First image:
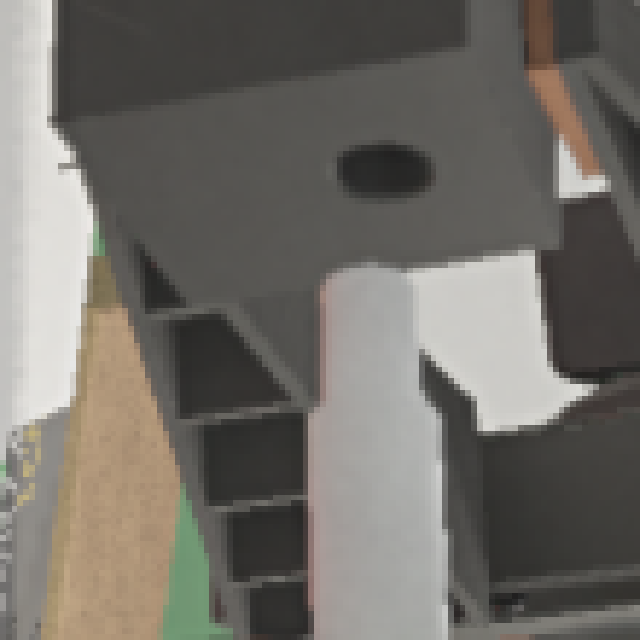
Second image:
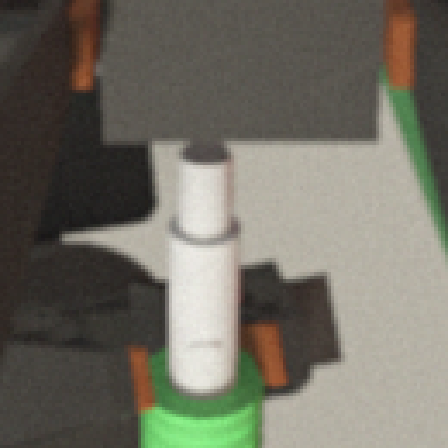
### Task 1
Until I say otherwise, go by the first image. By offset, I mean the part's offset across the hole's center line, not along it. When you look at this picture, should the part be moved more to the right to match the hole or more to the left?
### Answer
right

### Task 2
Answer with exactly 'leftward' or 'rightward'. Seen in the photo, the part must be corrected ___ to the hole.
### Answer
rightward

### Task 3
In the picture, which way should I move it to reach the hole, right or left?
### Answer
right
